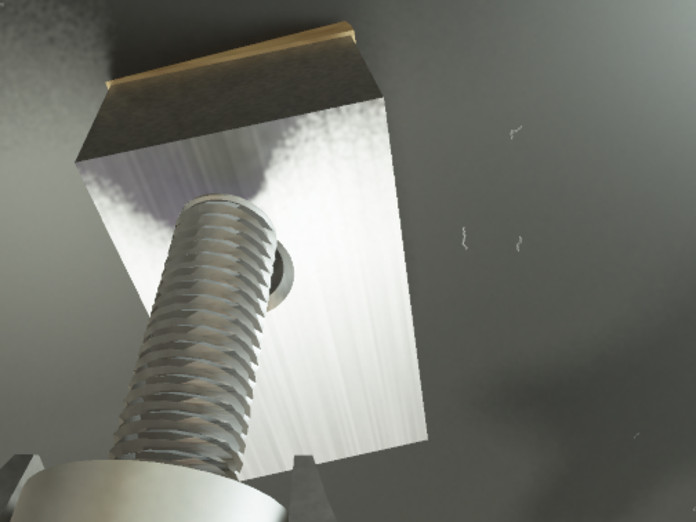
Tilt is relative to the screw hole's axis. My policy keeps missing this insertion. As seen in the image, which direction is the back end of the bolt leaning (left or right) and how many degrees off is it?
Left, 8 degrees
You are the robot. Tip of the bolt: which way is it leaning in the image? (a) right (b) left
a
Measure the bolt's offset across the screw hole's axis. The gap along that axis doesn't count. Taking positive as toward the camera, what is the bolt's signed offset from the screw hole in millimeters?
+16.6 mm
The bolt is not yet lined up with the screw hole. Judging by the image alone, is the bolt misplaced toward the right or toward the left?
Toward the left
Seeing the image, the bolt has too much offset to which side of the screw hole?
The left
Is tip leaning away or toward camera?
toward
